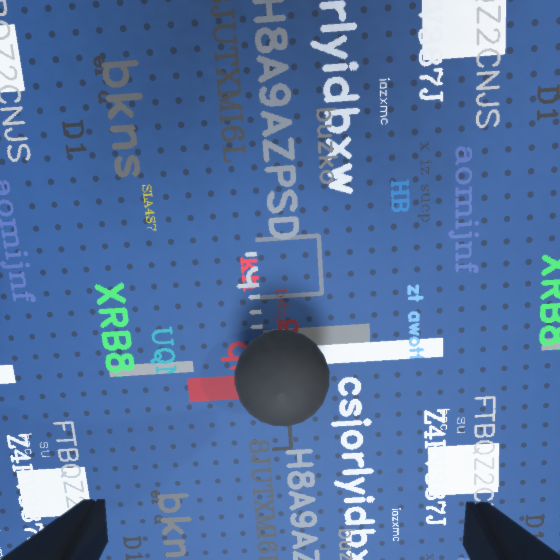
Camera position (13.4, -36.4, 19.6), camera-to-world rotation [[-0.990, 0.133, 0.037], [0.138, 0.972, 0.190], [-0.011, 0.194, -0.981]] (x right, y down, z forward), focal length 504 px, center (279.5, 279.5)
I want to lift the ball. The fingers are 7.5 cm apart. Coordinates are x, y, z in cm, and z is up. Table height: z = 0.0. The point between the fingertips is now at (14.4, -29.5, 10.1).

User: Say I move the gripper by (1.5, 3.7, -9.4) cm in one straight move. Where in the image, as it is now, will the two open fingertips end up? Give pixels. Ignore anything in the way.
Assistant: (169, 451) and (353, 452)

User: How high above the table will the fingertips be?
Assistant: 0.8 cm

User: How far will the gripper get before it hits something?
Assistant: All the way

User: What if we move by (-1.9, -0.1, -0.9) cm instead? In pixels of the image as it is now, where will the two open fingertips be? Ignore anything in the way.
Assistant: (200, 479) and (531, 482)

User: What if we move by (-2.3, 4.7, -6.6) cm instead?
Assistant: (262, 506) and (473, 507)

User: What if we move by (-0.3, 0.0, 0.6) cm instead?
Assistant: (111, 540) and (489, 543)

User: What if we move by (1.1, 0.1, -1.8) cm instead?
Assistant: (91, 480) and (394, 482)

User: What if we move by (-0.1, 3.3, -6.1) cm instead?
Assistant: (192, 486) and (411, 488)

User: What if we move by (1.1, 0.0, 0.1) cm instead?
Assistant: (55, 529) and (414, 532)
